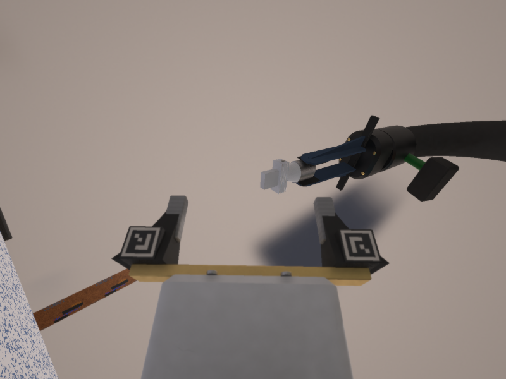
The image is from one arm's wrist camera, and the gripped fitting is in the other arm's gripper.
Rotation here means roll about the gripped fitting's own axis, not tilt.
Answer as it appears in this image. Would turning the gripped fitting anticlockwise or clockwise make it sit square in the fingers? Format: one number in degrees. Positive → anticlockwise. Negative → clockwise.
-12
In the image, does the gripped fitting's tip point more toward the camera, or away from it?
toward
